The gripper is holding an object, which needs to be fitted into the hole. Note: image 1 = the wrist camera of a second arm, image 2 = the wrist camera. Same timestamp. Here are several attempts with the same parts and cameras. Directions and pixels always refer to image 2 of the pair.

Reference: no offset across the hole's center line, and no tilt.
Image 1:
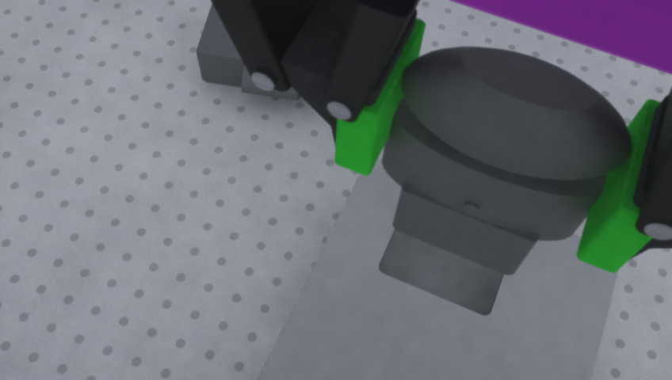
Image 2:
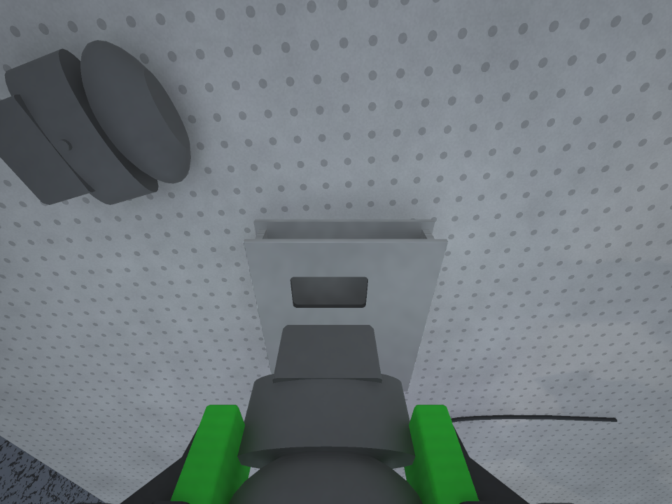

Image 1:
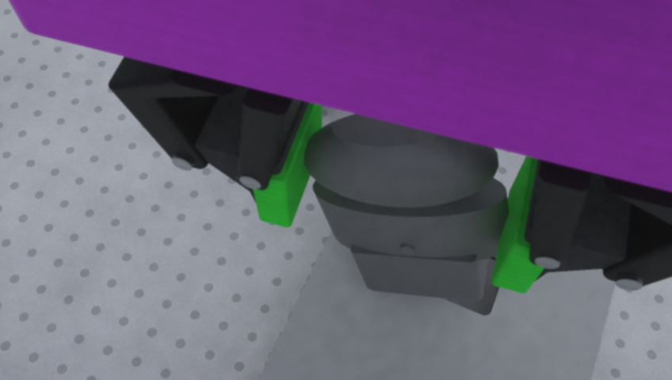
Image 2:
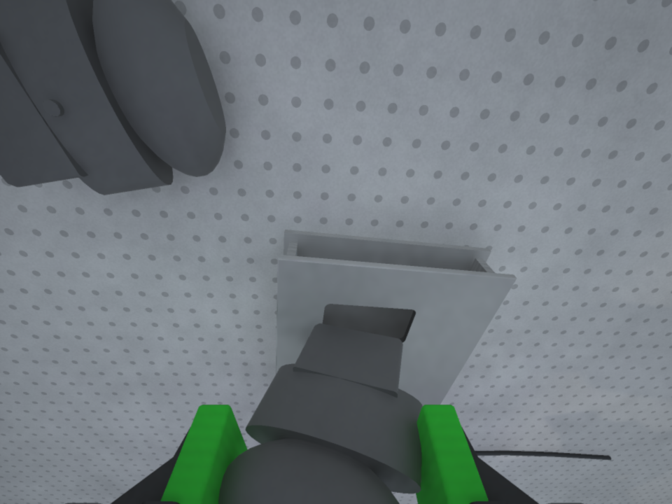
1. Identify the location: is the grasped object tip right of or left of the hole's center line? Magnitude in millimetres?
5 mm left

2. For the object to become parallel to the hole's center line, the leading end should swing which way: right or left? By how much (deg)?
18° left

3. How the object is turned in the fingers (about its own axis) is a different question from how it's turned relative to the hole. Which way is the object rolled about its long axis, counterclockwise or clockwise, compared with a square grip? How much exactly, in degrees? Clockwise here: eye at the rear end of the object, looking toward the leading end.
2° counterclockwise

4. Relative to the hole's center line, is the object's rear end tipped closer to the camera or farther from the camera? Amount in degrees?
7° closer

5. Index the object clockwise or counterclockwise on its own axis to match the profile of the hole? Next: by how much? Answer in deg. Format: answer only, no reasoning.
10° clockwise

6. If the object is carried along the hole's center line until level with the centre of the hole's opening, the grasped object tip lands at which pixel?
(356,334)

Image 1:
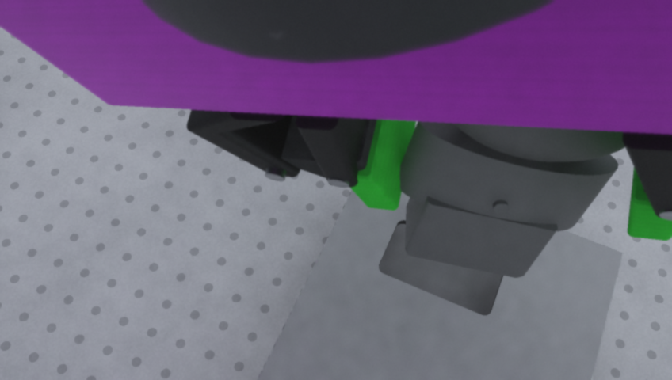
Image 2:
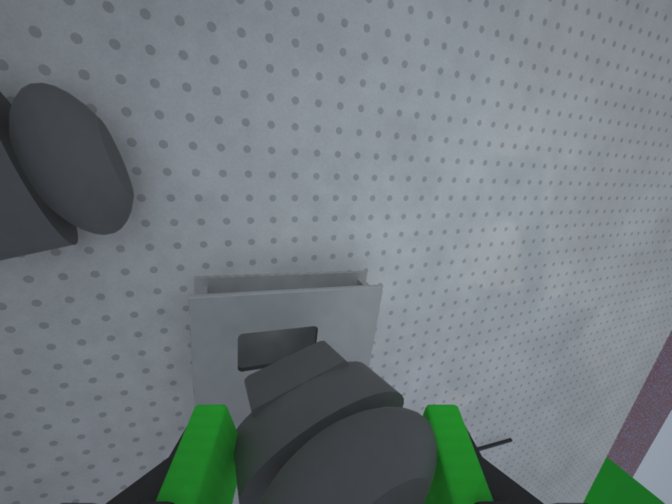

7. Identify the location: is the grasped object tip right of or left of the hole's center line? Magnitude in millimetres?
2 mm right

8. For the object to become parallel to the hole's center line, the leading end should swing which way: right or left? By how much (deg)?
8° right

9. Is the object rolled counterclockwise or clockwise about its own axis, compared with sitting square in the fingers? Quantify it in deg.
16° counterclockwise

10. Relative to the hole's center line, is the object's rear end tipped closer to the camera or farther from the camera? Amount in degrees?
14° closer

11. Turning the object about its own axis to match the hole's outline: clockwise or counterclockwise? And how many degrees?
17° clockwise

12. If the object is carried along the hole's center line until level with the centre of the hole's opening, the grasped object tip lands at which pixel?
(284,347)

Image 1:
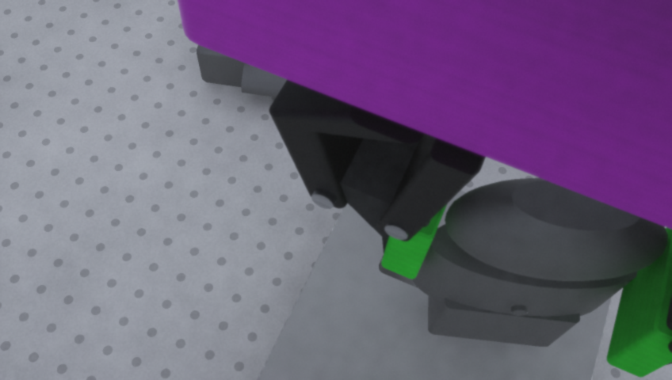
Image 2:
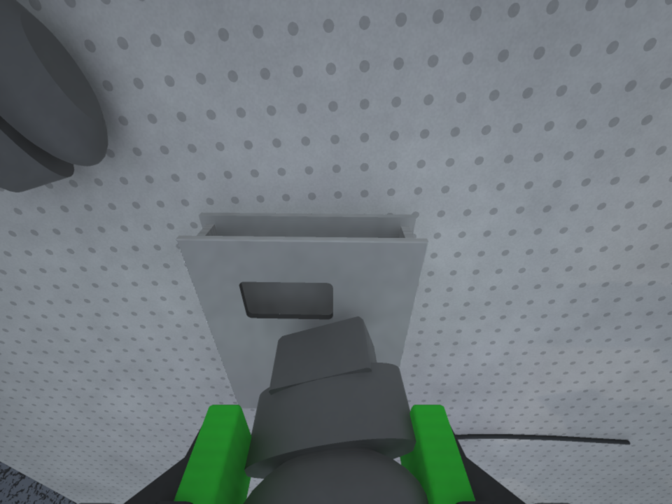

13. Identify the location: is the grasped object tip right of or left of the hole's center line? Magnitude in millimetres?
16 mm right

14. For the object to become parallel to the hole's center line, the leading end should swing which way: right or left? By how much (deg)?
2° right

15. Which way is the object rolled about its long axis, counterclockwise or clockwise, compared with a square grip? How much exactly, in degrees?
19° counterclockwise

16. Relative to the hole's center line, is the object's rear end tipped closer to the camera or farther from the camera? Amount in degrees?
2° closer

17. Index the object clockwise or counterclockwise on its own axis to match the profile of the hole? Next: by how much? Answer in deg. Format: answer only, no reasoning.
19° clockwise

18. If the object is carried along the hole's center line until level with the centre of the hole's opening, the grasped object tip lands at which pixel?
(327,323)

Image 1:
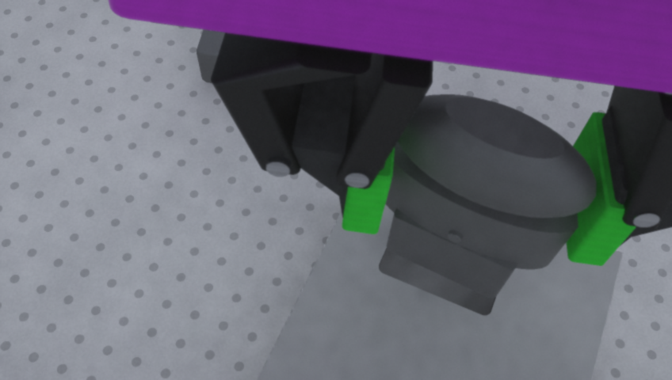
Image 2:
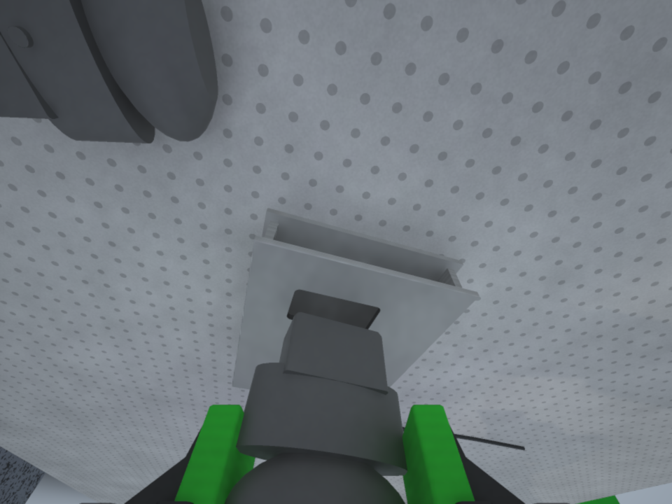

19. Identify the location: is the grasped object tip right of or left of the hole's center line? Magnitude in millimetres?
0 mm

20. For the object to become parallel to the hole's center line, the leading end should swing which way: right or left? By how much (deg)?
0°

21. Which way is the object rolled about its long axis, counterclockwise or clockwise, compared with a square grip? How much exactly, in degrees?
20° clockwise

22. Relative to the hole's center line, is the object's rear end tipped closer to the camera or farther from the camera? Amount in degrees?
0°

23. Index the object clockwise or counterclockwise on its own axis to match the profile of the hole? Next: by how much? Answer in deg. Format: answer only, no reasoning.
3° counterclockwise

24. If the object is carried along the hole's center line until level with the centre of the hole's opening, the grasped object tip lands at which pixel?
(333,312)

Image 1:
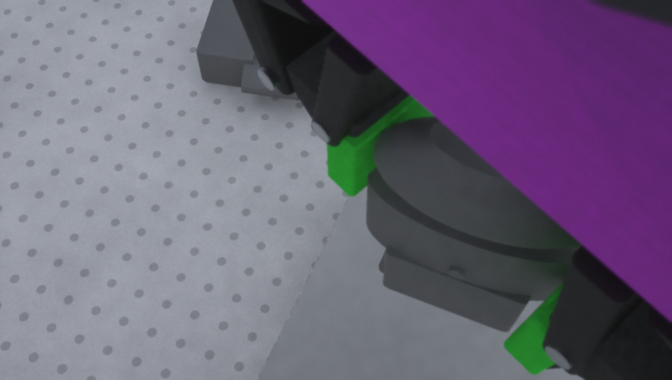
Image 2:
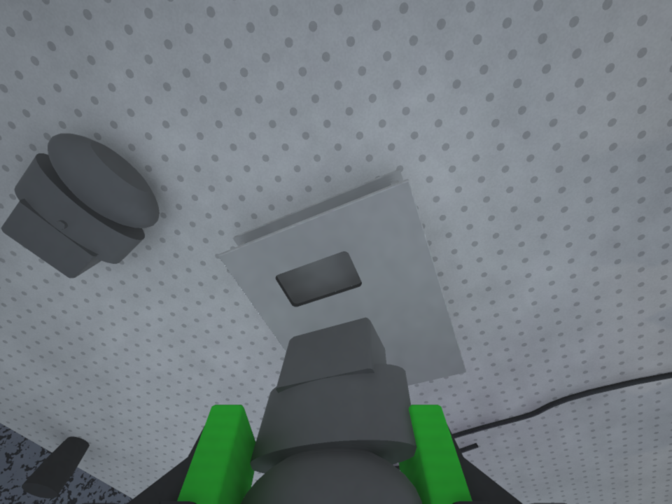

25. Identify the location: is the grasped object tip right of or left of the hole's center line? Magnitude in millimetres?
9 mm right

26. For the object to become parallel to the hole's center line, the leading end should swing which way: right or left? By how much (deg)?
2° left

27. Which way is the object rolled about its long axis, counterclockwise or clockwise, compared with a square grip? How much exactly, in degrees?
25° counterclockwise

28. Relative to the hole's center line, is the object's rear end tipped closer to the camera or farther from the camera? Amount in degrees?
3° farther

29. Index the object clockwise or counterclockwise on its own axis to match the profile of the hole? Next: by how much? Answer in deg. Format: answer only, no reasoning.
1° clockwise

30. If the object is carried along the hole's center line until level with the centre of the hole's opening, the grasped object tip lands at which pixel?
(338,302)
